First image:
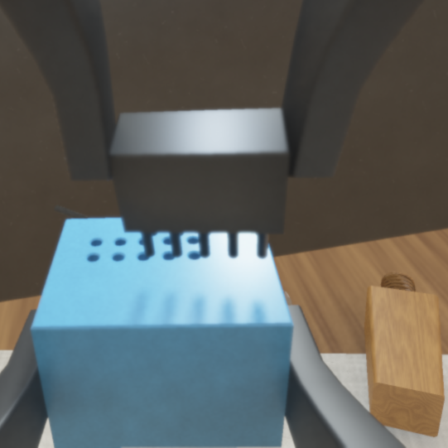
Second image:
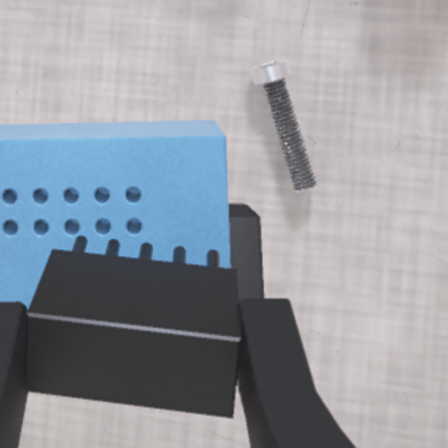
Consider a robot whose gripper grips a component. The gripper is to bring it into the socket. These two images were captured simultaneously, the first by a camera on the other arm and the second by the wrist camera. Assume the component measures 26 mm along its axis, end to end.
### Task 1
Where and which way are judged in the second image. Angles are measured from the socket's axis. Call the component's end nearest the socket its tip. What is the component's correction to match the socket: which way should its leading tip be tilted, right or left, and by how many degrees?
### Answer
Left, 3 degrees
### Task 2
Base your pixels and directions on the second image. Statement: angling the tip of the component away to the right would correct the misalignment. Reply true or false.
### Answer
false
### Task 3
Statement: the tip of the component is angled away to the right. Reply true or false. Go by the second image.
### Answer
true
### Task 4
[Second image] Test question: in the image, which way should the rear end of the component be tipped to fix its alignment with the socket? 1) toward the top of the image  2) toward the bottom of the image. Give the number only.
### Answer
1
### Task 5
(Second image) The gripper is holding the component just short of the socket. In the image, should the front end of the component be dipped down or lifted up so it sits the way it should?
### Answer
down
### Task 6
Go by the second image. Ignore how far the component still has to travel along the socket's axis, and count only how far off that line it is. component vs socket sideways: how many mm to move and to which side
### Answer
12.2 mm, left
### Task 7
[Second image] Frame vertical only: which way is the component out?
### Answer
Toward the bottom
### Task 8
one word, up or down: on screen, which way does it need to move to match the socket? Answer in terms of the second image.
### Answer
up
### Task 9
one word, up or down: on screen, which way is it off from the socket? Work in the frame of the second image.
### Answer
down
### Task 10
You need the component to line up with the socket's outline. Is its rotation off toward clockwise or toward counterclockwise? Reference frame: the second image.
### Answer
It's off toward clockwise.
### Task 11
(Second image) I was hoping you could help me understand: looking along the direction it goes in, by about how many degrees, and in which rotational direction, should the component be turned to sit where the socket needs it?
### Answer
6° counterclockwise
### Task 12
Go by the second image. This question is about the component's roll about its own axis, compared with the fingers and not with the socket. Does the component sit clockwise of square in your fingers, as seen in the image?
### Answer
Yes
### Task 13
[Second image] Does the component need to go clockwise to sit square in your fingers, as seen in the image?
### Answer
No
